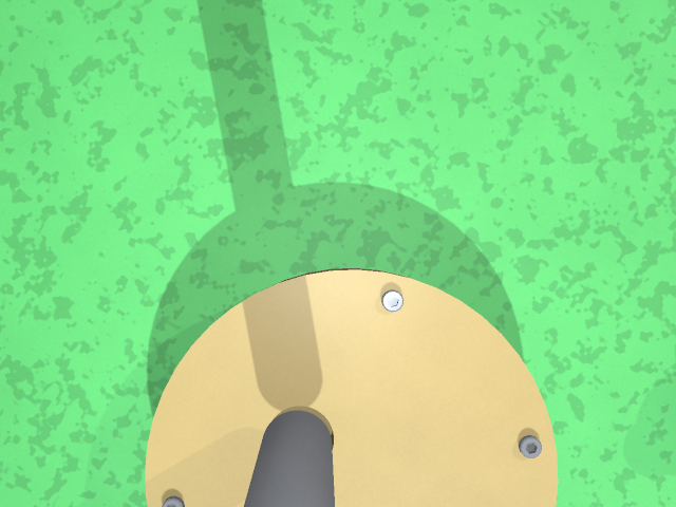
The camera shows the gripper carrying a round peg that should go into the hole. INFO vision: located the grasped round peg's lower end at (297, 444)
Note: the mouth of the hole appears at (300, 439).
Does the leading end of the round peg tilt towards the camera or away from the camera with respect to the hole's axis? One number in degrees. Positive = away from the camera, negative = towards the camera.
-2
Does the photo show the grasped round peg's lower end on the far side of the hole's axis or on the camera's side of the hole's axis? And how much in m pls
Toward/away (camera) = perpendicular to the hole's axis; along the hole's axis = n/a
Camera's side, 0.0023 m
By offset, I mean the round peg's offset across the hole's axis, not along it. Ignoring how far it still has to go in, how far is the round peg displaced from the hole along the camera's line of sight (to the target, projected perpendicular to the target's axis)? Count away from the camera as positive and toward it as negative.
-2.3 mm
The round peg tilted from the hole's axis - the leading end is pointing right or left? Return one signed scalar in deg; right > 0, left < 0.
-2
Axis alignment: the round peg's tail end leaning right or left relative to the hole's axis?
Right
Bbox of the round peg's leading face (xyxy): [262, 410, 331, 478]
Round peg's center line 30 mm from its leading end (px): (291, 496)
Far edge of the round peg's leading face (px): (290, 478)
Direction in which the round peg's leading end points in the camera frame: [-0.03, -0.05, 1.00]
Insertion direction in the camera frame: [0.00, 0.00, 1.00]
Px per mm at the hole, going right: 3.5
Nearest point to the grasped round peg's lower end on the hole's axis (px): (297, 453)
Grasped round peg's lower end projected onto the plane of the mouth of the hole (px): (299, 431)
